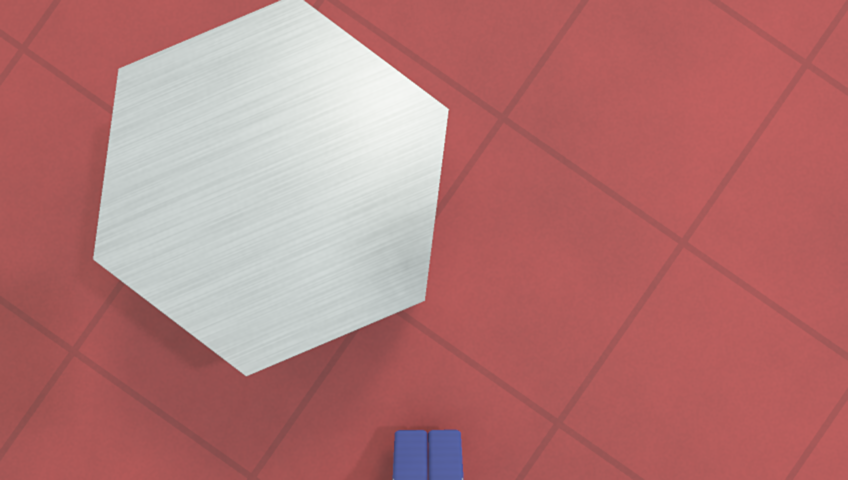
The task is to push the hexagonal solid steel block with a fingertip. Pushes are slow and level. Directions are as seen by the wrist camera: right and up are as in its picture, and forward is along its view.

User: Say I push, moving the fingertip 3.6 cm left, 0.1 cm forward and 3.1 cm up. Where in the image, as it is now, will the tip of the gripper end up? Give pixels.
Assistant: [266, 303]

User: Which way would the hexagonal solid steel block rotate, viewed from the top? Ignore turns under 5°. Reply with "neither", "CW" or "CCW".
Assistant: CW

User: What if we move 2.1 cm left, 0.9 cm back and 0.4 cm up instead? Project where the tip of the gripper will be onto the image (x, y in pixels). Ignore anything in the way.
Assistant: [325, 438]

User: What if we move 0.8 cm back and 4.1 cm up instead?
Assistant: [428, 259]

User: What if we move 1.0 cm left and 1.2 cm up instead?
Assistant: [383, 387]
